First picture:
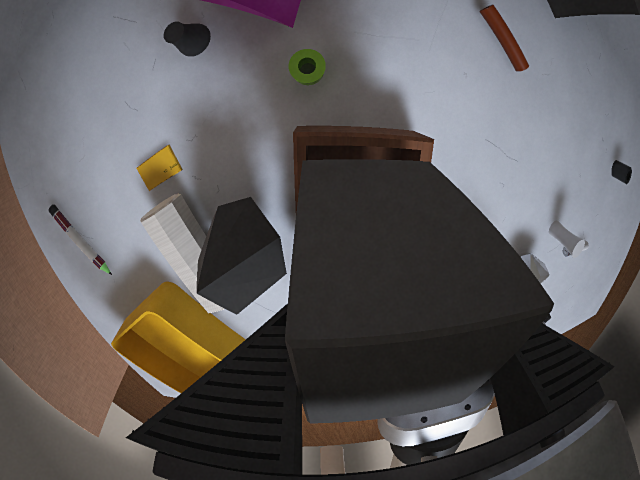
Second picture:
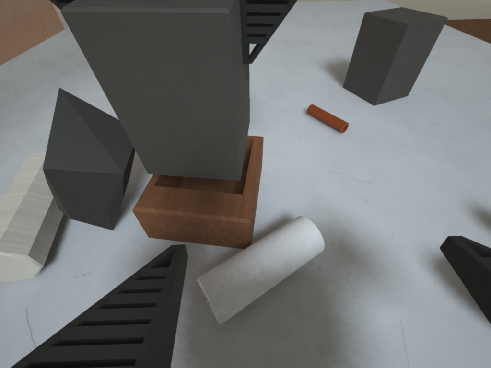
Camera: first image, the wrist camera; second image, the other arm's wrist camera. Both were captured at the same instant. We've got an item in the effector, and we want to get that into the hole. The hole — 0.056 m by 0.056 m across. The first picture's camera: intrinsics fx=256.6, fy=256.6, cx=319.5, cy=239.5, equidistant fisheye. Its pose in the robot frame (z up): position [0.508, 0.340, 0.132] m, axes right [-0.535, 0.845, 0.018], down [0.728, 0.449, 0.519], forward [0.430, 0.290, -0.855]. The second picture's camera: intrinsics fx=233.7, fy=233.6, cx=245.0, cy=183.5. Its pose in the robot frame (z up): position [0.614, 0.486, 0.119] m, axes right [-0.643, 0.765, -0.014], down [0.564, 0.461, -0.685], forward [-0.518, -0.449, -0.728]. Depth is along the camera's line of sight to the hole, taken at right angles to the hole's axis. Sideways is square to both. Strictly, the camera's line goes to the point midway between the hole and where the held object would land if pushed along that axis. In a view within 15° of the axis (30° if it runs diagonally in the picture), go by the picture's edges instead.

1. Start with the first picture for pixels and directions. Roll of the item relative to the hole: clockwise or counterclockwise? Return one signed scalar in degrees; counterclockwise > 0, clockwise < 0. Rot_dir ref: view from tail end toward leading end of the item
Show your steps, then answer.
Across its leading end, its midline runs from (308, 216) to (417, 214)
Matched to the hole, that would run from (308, 214) to (417, 215)
So it's rolled about 2° counterclockwise
Final answer: 2
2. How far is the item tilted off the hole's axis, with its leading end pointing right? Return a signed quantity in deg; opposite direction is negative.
2
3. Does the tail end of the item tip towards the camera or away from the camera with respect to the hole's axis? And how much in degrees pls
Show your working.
Leading end at (364, 214)
50 mm back along its center line: (389, 297)
If it were straight, that would be at (391, 287)
The difference has a component of 9.4 px away from the camera
At about 2.24 px/mm, that's 9.4 / 2.24 = 4.2 mm
Its tail end leans asin(4.2 / 50) = 5° that way, so its leading end points towards the camera
Final answer: 5 degrees away
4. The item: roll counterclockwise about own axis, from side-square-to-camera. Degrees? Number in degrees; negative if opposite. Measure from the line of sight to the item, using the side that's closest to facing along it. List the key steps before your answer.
Across its leading end, its midline runs from (308, 216) to (417, 214)
Square to the camera, that would run from (312, 231) to (417, 197)
So it's rolled about 20° clockwise
Final answer: -20
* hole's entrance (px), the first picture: (362, 200)
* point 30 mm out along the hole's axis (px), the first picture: (374, 229)
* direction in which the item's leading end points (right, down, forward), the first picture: [-0.02, -0.59, 0.80]
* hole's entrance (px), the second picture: (208, 160)
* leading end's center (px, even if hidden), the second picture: (204, 146)
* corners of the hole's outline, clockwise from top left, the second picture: (182, 134), (253, 139), (242, 194), (154, 185)
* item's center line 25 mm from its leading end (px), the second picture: (196, 113)
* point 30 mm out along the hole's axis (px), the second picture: (202, 122)
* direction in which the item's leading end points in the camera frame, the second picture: [0.02, 0.62, 0.79]
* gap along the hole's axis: 13.2 mm
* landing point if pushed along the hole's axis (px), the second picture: (206, 161)
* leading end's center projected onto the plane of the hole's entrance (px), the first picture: (360, 203)
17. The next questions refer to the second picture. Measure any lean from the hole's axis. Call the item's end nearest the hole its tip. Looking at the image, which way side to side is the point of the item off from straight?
Right
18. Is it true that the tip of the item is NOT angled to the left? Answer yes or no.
yes
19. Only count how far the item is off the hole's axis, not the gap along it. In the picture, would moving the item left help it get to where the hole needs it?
No
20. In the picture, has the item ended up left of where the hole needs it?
Yes
